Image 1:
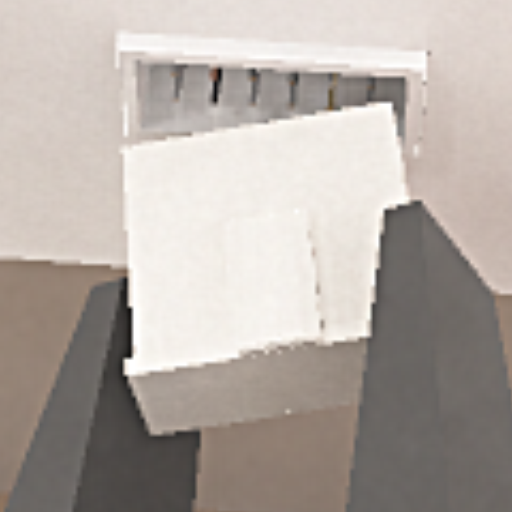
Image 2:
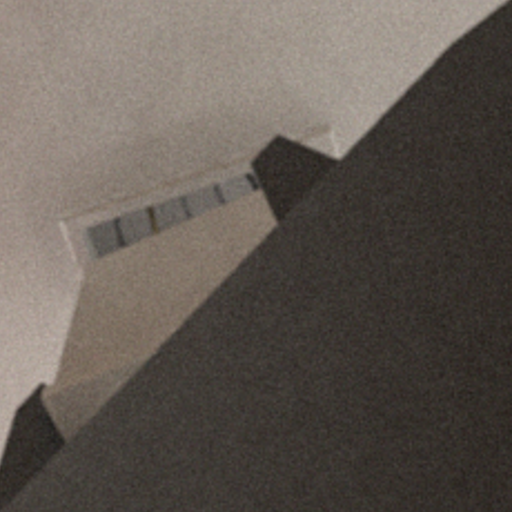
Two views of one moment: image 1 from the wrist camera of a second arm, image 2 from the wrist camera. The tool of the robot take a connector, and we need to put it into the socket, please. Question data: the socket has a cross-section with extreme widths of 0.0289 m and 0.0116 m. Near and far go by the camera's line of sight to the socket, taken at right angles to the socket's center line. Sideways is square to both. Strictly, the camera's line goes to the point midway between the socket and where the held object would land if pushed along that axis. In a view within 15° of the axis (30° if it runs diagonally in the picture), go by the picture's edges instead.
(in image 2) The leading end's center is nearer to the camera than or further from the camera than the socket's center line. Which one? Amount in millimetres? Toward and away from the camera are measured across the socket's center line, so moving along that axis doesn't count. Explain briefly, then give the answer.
Image 2: leading end at [224, 255], socket at [215, 234]
Image 1: leading end at [264, 154], socket at [270, 104]
Let g be the gap along the axis, d the offset away from image 2's camera, and s the offset to the right in image 2
s ≈ 0.0 mm
In image 2 it looks 2.4 mm out along the axis: 0.37 g + 0.93 d = 2.4
In image 1 it looks 5.3 mm out along the axis: 0.77 g - 0.63 d + 0.09 s = 5.3
Solving: g = 6.8 mm, d = -0.1 mm
=> Nearer, 0.1 mm
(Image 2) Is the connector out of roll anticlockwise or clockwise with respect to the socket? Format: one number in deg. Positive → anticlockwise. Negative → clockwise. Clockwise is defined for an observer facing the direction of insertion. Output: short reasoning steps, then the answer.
Across its leading end, its midline runs from [110, 303] to [343, 204]
Matched to the socket, that would run from [102, 286] to [350, 222]
So it's rolled about 9° anticlockwise
=> +9
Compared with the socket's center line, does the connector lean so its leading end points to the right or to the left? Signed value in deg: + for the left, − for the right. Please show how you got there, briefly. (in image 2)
Leading end at [224, 255]
10 mm back along its center line: [221, 296]
If it were straight, that would be at [238, 291]
The difference has a component of 17.4 px to the left
At about 9.83 px/mm, that's 17.4 / 9.83 = 1.8 mm
Its rear end leans asin(1.8 / 10) = 10° that way, so its leading end points to the right
=> -10
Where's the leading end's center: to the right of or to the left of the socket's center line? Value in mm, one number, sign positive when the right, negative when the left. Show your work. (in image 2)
Leading end at [224, 255], socket at [215, 234]
Gap along the axis ≈ 6.8 mm
Pushed straight in, it lands at [215, 233]
Its miss has a component of 0.4 px to the right
Scale that way ≈ 8.77 px/mm
Offset = 0.4 / 8.77 = 0.0 mm
=> 0.0
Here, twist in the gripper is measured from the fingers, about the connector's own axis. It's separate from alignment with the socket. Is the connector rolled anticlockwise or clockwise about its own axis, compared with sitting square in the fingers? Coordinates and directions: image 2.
Clockwise
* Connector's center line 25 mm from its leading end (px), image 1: [285, 352]
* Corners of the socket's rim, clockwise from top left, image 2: [79, 229], [321, 148], [350, 239], [111, 319]
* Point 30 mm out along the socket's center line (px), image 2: [260, 348]
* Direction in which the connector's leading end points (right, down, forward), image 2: [0.14, -0.27, 0.95]
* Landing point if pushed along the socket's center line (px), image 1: [270, 105]
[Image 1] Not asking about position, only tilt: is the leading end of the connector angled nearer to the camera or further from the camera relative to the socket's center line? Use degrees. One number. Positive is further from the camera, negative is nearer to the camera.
+1
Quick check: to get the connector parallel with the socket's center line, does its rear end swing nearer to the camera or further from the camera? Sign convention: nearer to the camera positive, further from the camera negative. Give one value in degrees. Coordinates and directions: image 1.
-1
